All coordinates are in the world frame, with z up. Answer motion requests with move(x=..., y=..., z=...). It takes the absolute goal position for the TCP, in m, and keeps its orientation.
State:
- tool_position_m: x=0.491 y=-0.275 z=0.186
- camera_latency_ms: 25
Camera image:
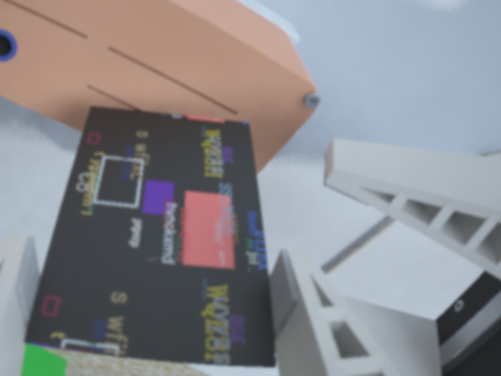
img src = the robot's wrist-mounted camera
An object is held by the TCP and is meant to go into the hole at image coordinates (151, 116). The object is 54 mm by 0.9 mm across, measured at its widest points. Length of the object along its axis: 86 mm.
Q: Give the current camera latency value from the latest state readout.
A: 25 ms
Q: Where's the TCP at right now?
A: x=0.491 y=-0.275 z=0.186
